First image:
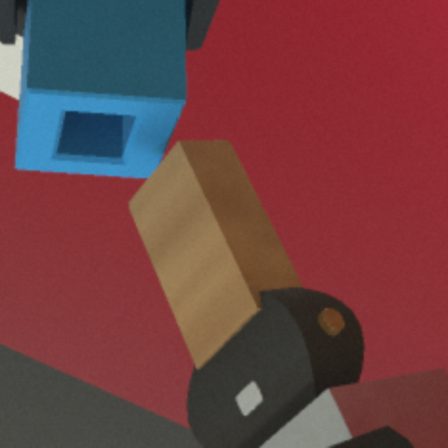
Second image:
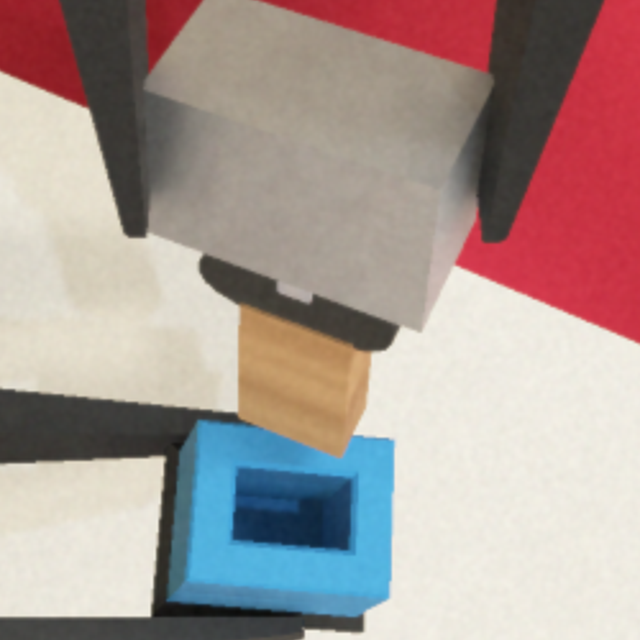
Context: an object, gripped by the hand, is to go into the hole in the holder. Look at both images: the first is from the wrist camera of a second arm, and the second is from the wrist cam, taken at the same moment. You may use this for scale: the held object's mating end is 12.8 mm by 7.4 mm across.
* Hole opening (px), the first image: [95, 138]
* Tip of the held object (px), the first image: [177, 171]
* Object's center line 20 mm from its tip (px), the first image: [248, 326]
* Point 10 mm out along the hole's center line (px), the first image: [92, 220]
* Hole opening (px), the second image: [293, 507]
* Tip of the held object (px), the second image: [302, 414]
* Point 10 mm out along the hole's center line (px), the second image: [310, 491]
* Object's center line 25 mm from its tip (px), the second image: [309, 277]
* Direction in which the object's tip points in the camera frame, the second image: [-0.02, 0.73, 0.69]
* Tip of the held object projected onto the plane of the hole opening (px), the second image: [297, 421]
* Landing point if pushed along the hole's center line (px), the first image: [176, 144]
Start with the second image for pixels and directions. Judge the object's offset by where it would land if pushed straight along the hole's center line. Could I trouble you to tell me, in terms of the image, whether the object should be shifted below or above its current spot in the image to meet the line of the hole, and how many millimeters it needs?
Below, 9.8 mm
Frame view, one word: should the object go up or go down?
down
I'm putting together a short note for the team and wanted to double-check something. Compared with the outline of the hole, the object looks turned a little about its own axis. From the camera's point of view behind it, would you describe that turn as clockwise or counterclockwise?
Clockwise
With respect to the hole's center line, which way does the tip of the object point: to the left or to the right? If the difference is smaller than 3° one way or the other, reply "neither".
Right
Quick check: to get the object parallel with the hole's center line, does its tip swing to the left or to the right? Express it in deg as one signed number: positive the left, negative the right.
8
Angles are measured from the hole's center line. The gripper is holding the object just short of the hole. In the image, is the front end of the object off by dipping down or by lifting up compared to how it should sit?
down
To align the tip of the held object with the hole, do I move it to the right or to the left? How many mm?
0.4 mm left
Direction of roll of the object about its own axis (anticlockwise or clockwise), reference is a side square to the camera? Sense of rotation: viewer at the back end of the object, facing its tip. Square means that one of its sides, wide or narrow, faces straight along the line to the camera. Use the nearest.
Clockwise
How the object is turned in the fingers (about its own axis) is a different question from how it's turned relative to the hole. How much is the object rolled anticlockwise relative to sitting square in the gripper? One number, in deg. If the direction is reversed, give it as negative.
-24
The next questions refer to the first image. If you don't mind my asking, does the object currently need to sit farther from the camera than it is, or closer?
closer
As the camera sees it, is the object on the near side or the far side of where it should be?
the far side
